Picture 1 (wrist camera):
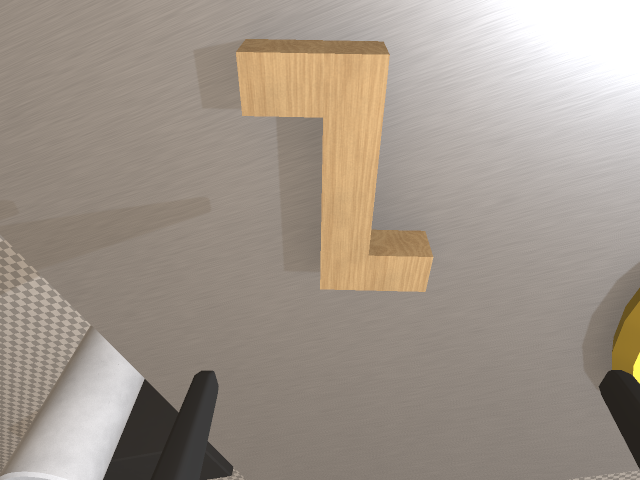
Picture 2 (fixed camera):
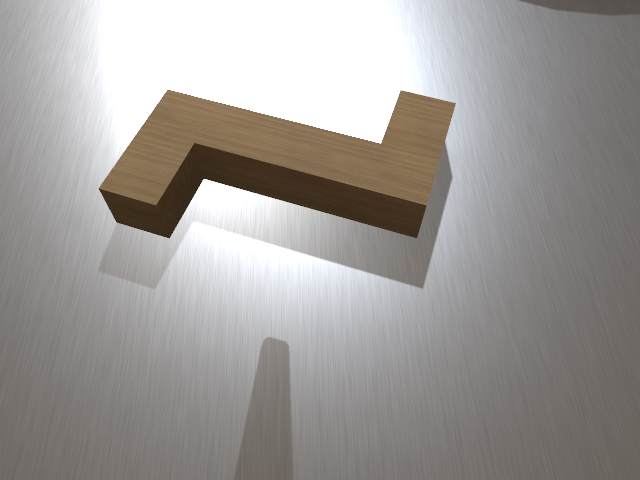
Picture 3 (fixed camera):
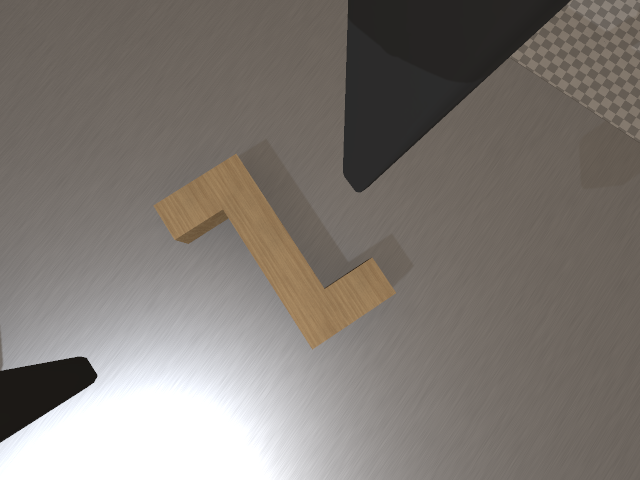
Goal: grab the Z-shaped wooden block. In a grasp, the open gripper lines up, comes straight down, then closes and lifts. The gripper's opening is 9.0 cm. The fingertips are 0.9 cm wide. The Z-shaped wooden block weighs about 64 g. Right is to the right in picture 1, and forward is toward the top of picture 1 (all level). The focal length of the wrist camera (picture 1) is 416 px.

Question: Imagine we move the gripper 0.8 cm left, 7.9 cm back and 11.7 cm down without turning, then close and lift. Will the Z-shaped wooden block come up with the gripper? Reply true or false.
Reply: false

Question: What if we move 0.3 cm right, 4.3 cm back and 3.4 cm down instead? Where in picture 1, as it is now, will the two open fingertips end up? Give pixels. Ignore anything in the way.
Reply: (263, 368) and (513, 368)

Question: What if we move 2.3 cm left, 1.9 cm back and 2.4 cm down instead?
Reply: (170, 348) and (460, 347)

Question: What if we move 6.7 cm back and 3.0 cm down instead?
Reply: (258, 415) and (491, 416)

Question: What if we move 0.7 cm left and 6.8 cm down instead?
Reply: (238, 220) and (485, 216)

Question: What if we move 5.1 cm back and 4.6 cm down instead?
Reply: (260, 356) and (488, 355)
